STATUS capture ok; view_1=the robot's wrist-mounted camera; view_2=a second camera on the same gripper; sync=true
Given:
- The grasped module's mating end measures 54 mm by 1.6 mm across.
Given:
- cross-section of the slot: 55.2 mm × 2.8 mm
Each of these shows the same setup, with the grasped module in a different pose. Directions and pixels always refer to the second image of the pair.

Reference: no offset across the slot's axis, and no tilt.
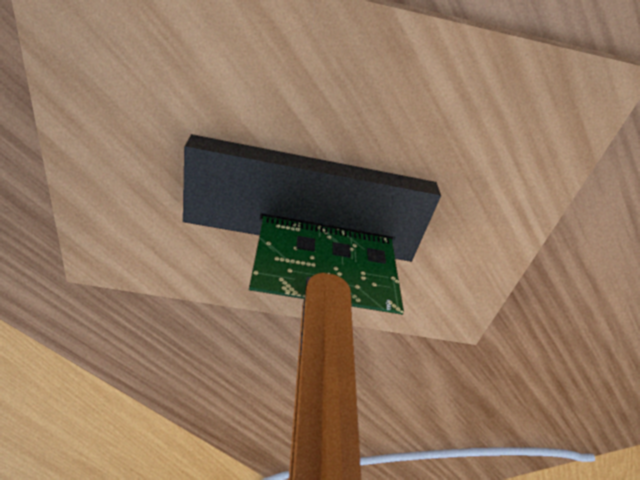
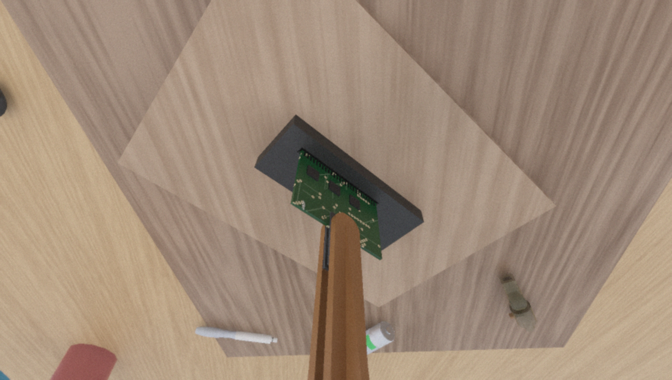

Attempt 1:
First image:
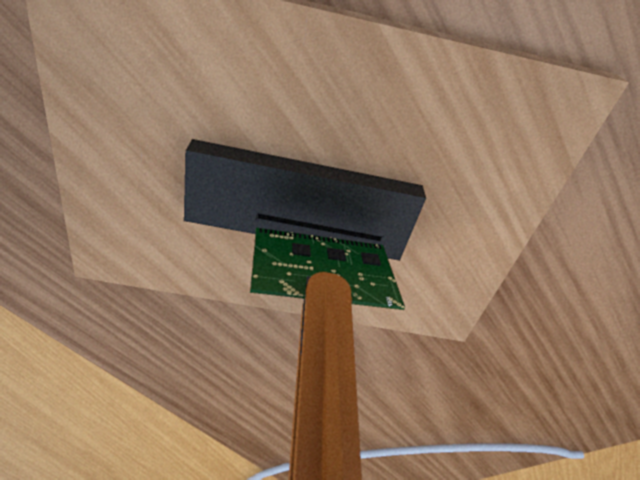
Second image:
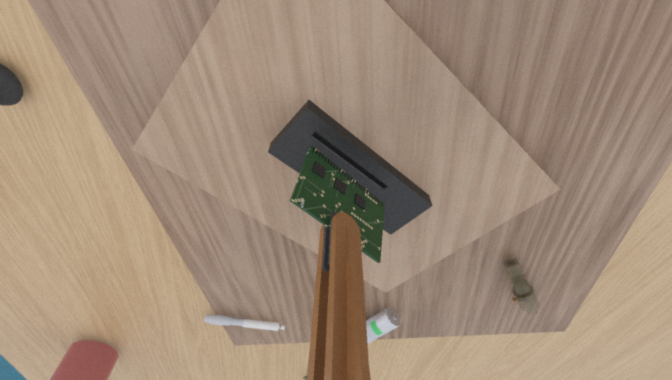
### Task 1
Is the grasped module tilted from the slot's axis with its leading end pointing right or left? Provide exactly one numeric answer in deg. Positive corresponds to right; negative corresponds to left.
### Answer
9
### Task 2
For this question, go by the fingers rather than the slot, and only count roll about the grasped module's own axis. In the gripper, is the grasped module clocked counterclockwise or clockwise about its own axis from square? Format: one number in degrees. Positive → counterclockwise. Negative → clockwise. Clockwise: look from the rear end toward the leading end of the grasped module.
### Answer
0
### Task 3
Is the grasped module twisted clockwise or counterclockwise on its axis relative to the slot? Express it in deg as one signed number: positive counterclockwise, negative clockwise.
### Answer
0
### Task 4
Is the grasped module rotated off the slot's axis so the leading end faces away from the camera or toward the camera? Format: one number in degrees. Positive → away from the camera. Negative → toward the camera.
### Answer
-2
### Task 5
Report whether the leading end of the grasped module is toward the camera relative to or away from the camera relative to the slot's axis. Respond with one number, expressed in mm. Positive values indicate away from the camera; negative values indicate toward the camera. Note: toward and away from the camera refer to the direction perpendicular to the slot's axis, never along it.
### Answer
2
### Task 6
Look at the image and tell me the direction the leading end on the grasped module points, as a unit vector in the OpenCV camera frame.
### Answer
[0.16, -0.66, 0.74]

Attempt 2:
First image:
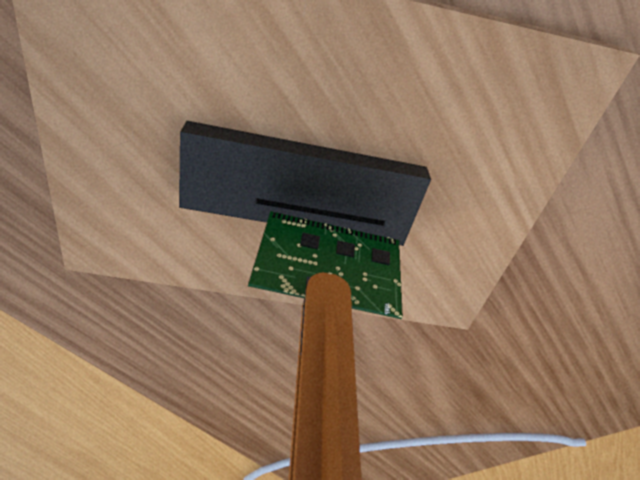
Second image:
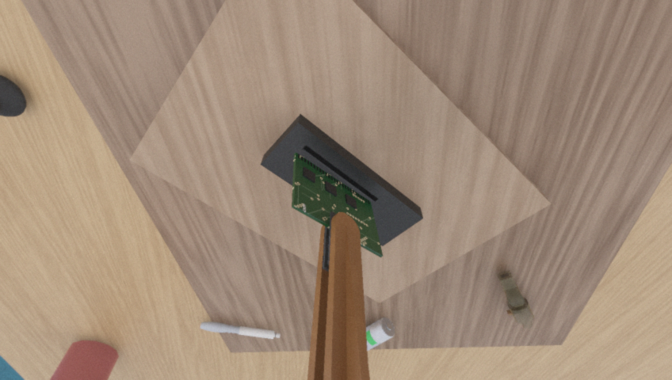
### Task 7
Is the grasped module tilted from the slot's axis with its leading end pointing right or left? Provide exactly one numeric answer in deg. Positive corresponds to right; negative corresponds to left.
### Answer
-6
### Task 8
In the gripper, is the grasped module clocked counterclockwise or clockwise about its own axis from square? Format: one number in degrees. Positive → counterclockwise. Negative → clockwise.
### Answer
0
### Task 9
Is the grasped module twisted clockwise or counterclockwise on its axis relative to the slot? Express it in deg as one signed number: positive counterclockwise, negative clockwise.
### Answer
0
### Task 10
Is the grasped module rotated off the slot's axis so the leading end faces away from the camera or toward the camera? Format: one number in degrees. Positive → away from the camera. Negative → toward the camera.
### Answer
-1
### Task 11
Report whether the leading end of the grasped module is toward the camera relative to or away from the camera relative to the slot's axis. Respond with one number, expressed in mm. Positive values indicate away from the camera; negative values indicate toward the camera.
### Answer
-3
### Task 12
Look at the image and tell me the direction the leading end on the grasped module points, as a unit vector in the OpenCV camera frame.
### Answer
[-0.07, -0.63, 0.78]

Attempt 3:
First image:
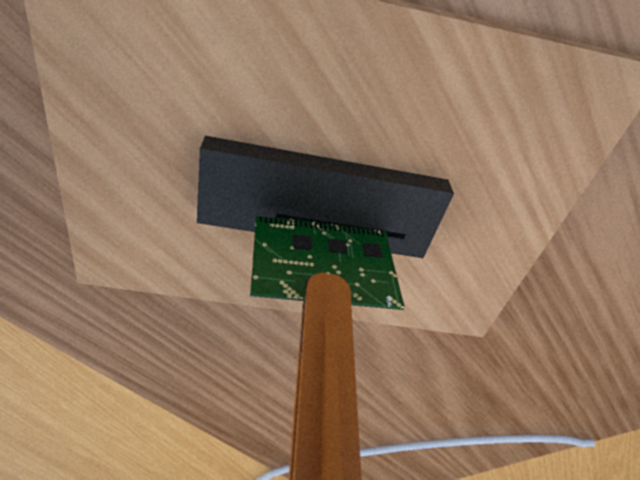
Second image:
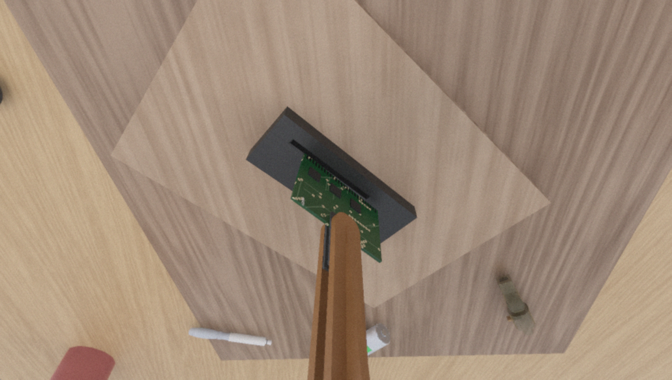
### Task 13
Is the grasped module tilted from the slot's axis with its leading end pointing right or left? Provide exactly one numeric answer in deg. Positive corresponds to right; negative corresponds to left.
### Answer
1
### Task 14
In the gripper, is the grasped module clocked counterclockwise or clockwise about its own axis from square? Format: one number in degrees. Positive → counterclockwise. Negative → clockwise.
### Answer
0
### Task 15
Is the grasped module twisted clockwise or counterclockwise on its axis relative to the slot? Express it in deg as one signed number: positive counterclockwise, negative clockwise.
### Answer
0
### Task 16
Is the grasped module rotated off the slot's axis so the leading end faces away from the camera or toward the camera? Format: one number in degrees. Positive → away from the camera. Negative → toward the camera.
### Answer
4
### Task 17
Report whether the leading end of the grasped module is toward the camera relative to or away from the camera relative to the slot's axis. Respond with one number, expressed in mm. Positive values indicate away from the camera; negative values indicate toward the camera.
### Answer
6
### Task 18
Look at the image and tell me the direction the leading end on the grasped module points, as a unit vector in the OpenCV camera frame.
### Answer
[0.05, -0.54, 0.84]

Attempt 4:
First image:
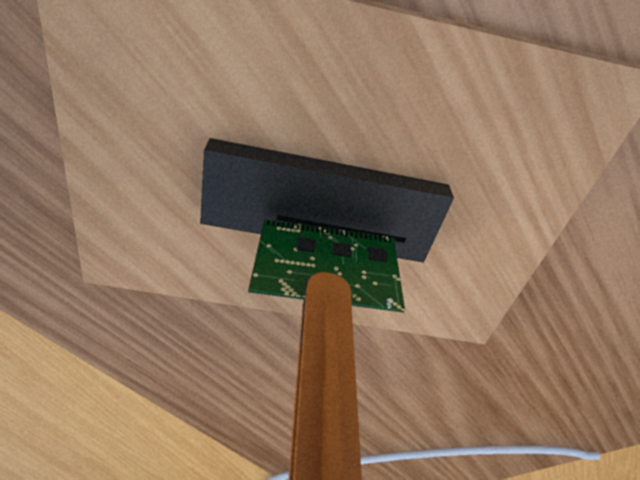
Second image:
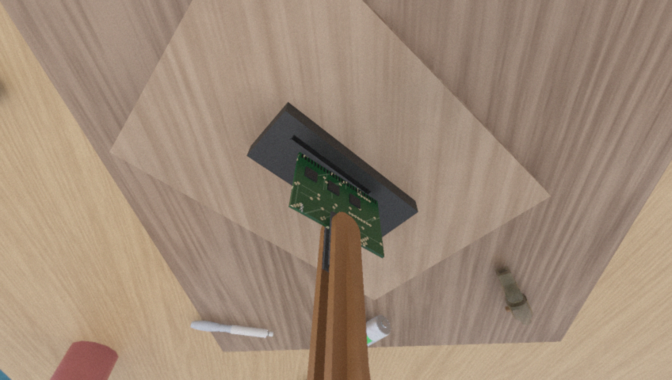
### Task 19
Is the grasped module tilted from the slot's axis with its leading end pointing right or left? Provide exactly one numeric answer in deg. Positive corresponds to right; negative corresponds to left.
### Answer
0
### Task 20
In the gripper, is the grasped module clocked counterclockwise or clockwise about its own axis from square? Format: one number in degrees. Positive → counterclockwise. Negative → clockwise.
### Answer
3
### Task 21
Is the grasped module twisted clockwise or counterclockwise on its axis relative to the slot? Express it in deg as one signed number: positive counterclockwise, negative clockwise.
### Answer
3
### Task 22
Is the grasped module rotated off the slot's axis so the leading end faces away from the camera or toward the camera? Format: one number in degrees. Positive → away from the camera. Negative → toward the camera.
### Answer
-1
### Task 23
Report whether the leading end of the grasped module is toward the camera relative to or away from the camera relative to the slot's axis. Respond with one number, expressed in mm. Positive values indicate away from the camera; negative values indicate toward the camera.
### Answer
5
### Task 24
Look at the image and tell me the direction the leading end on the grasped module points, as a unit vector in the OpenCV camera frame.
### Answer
[0.01, -0.63, 0.77]
